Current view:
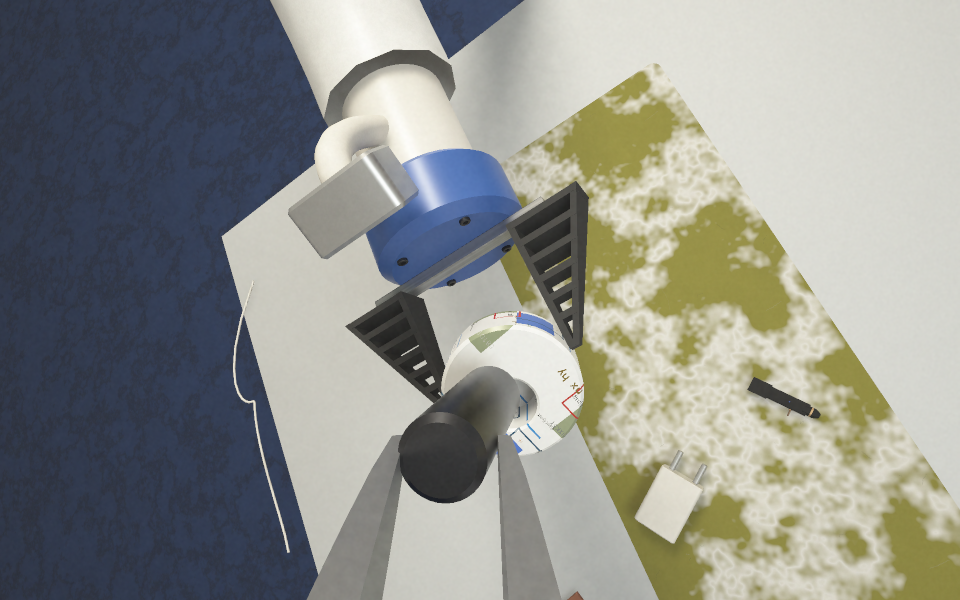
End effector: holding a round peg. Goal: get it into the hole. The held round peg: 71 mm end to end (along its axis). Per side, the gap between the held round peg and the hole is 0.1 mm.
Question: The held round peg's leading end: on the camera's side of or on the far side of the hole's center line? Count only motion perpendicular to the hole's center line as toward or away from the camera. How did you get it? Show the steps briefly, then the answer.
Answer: Tip at (490, 395), hole at (509, 405)
Gap along the axis ≈ 23.4 mm
Pushed straight in, it lands at (493, 370)
Its miss has a component of 32.6 px towards the camera
Scale that way ≈ 2.28 px/mm
Offset = 32.6 / 2.28 = 14.3 mm
Answer: camera's side
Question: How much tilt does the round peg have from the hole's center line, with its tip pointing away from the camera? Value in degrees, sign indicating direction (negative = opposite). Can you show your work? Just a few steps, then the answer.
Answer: Tip at (490, 395)
50 mm back along its center line: (459, 434)
If it were straight, that would be at (478, 473)
The difference has a component of 33.1 px towards the camera
At about 3.25 px/mm, that's 33.1 / 3.25 = 10.2 mm
Its back end leans asin(10.2 / 50) = 12° that way, so its tip points away from the camera
Answer: 12
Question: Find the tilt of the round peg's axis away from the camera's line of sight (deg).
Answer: 16°
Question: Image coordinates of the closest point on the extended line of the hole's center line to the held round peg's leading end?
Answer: (507, 433)
